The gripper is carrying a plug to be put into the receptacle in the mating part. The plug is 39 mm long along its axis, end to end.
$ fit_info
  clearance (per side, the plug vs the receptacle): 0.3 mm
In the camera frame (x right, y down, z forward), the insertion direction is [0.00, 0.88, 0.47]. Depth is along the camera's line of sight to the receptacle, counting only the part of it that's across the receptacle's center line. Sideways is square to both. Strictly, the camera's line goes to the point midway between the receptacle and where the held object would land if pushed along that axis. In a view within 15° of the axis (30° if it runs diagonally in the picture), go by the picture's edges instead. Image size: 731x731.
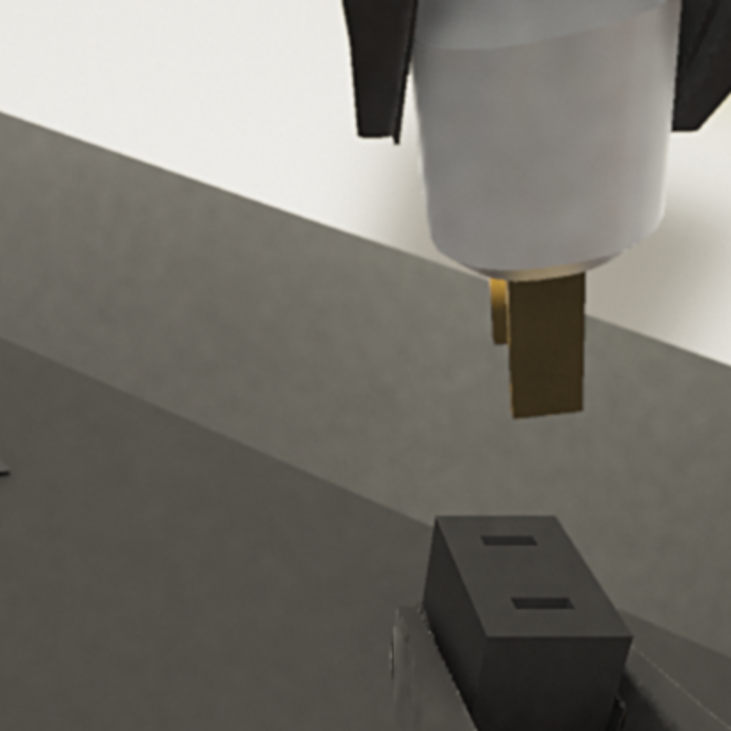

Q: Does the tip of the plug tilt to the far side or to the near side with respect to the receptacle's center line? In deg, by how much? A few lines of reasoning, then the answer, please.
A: If it were straight, the plug would be seen about 67° from end-on
It's seen about 53° from end-on
Its rear end leans 67 - 53 = 14° to the near side, so its tip points to the far side
Answer: Far side, 14°

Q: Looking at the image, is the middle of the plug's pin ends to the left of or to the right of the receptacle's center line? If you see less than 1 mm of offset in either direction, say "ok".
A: Left

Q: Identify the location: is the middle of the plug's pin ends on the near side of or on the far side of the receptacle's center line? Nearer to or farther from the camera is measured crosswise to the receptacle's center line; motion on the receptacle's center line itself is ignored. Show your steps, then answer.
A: Tip at [534, 374], receptacle at [524, 570]
Gap along the axis ≈ 29.9 mm
Pushed straight in, it lands at [488, 607]
Its miss has a component of 44.4 px to the near side
Scale that way ≈ 4.85 px/mm
Offset = 44.4 / 4.85 = 9.2 mm
Answer: Near side

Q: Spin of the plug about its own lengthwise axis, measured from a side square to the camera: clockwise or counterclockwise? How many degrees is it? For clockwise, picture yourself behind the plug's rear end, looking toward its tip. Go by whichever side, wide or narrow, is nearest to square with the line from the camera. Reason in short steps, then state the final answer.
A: Across its tip, its midline runs from [502, 378] to [567, 370]
Square to the camera, that would run from [501, 376] to [568, 373]
So it's rolled about 9° counterclockwise
Answer: Counterclockwise, 9°

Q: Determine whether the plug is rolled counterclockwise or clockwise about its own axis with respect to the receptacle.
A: Clockwise
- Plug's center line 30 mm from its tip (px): [529, 78]
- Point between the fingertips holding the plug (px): [517, 105]
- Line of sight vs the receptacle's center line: 56°
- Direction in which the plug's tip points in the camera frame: [0.24, 0.76, 0.60]
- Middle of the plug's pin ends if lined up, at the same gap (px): [573, 347]
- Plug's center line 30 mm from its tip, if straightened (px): [598, 54]
